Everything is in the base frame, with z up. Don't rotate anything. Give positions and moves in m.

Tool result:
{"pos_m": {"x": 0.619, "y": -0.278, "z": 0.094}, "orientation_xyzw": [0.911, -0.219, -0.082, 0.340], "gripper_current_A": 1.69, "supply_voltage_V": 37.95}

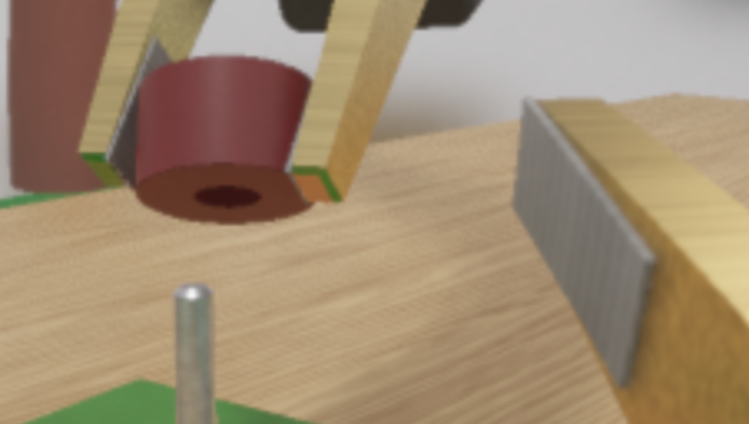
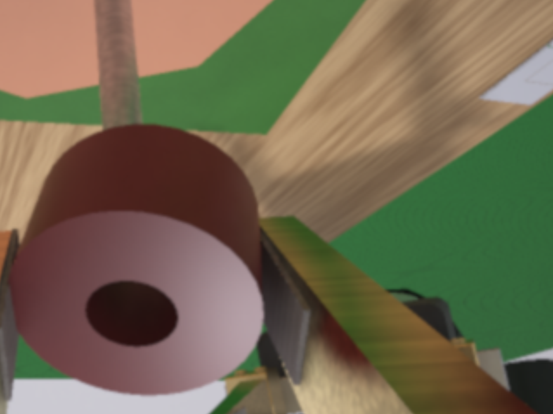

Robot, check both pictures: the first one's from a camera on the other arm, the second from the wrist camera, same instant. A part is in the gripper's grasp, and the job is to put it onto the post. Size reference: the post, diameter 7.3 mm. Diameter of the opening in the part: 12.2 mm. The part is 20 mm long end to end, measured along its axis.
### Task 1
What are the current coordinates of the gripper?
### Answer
{"x": 0.619, "y": -0.278, "z": 0.094}
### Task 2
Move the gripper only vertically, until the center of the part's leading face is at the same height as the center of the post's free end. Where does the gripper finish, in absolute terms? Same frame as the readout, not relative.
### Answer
{"x": 0.619, "y": -0.278, "z": 0.080}
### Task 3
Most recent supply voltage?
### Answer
37.95 V
